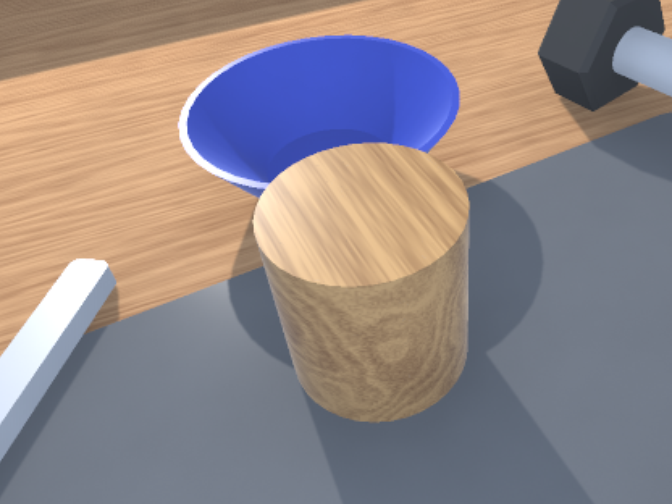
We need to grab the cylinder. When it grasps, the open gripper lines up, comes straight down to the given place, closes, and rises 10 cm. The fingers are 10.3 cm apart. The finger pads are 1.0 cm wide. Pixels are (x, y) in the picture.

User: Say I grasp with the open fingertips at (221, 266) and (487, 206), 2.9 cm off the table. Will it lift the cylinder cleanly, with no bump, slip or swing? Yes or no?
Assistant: No
